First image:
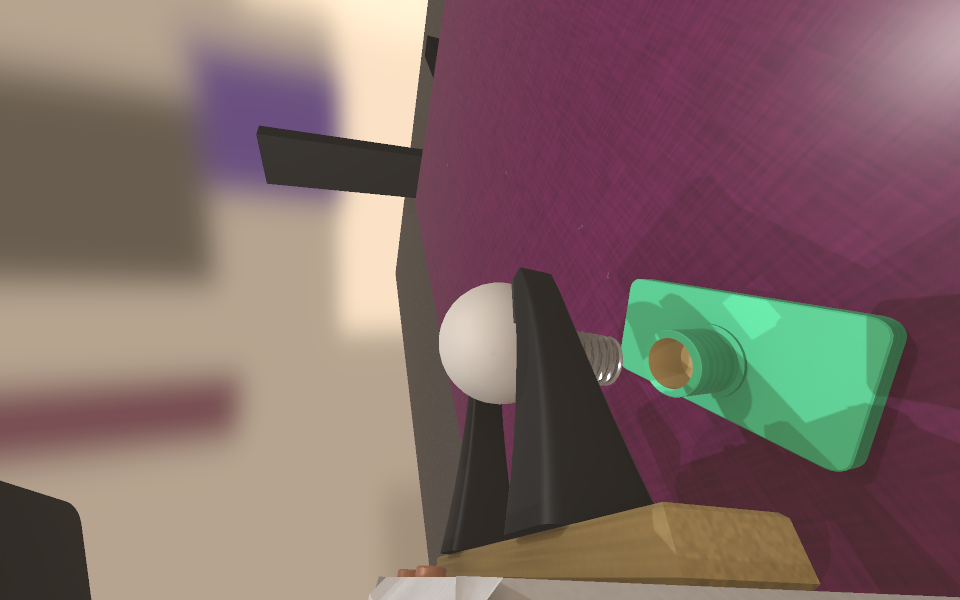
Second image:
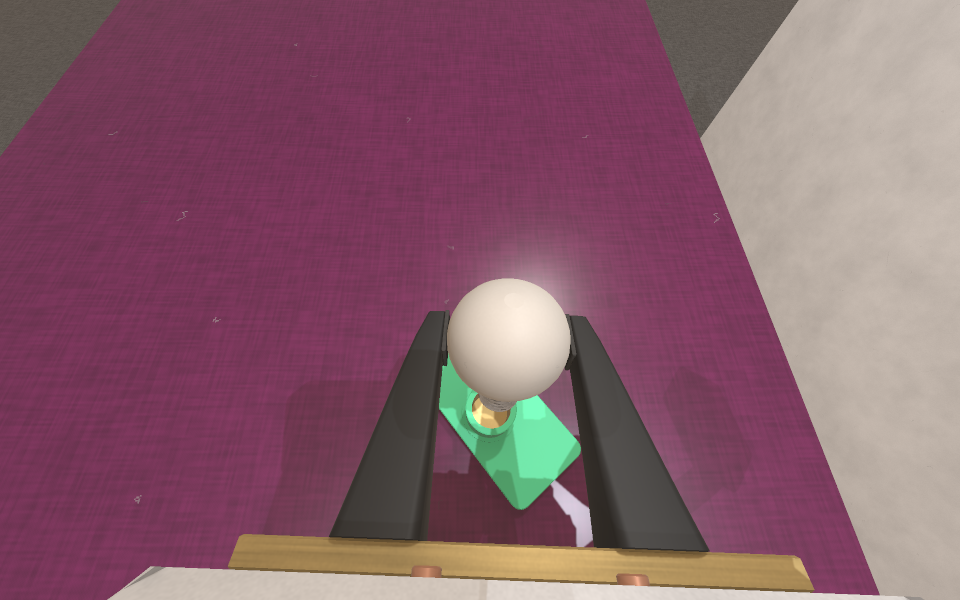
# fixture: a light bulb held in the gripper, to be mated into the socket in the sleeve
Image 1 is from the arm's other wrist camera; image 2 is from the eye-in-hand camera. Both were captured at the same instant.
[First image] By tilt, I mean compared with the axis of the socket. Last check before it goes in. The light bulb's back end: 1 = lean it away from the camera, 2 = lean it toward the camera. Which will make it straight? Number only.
2

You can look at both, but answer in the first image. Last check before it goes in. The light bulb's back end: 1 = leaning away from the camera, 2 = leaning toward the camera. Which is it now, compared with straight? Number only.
1

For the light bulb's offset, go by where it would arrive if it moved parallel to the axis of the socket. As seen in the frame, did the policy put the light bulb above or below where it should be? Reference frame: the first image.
Above

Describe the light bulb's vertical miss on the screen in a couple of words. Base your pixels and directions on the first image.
Too far up

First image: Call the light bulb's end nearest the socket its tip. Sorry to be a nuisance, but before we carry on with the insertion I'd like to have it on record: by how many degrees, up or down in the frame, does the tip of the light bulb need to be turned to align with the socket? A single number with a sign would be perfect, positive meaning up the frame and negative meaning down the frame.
+13°

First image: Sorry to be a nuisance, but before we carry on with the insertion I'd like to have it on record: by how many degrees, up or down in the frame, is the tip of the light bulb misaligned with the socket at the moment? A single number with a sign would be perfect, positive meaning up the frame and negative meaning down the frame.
-13°

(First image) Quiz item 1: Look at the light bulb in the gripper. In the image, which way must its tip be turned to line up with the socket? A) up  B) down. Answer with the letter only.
A
